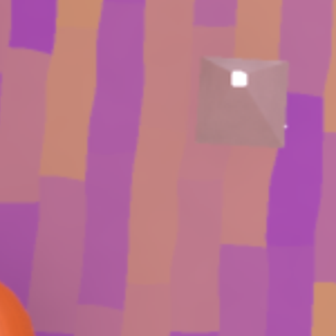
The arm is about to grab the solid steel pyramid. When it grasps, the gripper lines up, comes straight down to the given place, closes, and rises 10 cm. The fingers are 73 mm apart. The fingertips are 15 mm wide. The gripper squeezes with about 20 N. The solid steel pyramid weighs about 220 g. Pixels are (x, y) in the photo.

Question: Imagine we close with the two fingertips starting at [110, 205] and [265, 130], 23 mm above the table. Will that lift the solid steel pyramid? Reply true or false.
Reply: false
